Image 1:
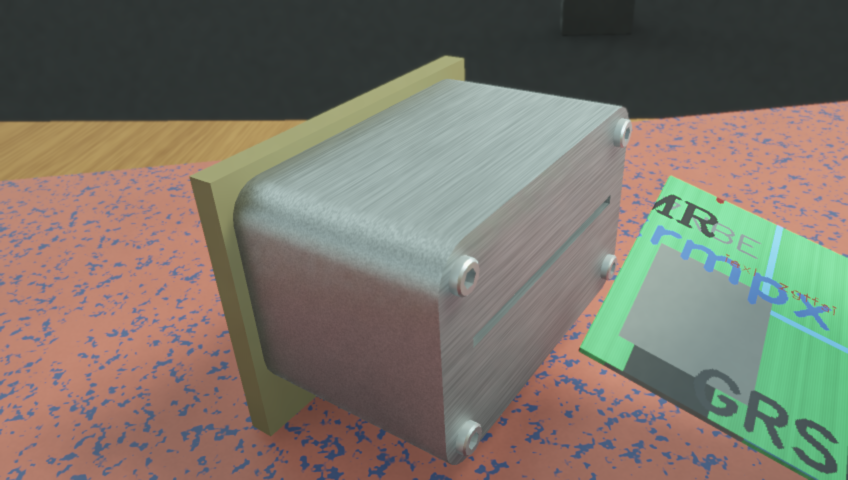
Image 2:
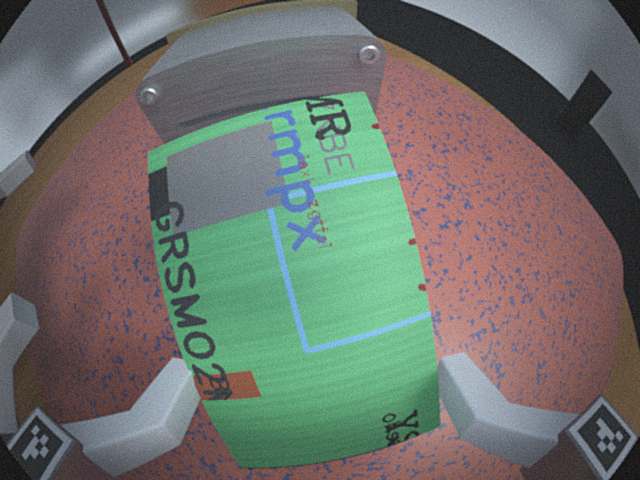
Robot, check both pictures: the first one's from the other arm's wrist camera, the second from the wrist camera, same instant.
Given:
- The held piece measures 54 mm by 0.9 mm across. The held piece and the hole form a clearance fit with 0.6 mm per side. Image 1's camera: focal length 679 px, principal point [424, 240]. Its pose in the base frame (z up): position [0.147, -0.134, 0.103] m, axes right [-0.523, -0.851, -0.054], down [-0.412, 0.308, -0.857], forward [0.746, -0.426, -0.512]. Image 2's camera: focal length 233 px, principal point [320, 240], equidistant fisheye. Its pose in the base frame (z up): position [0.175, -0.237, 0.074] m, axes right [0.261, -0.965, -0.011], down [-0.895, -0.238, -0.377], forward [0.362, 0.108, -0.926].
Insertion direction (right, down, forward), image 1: [-0.82, -0.26, 0.52]
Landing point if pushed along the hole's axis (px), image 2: [252, 83]
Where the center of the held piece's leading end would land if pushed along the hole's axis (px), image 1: [549, 225]
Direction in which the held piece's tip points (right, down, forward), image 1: [-0.85, -0.46, 0.25]
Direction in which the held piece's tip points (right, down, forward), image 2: [-0.24, -0.97, 0.06]
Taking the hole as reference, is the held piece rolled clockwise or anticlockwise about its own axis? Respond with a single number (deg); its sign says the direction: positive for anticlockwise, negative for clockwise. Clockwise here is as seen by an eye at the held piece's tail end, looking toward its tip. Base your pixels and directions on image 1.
1
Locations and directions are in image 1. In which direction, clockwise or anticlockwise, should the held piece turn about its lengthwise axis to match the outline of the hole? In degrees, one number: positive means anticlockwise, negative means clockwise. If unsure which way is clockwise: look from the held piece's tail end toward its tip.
-1
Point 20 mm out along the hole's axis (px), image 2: [263, 152]
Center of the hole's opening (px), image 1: [552, 260]
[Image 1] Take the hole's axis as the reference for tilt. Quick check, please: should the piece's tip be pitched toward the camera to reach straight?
No
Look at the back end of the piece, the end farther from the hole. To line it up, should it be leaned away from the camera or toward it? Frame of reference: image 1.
Toward it
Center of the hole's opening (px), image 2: [264, 105]
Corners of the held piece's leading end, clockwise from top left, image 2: [152, 149], [358, 91], [358, 93], [154, 150]
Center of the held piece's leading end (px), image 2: [248, 113]
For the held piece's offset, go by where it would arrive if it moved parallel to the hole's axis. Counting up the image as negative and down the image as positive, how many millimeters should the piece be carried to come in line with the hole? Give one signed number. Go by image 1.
+5.8 mm
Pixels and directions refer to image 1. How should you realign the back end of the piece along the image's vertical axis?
Tilt it up
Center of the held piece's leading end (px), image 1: [631, 248]
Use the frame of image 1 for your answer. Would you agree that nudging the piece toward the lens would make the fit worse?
Yes
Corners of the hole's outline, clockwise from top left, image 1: [610, 195], [609, 204], [474, 347], [474, 336]
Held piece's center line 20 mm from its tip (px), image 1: [749, 307]
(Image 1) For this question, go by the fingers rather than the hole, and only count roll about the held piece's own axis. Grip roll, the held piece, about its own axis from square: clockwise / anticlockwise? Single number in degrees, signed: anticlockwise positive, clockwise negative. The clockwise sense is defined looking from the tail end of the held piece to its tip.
-1
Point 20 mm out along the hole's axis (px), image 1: [660, 292]
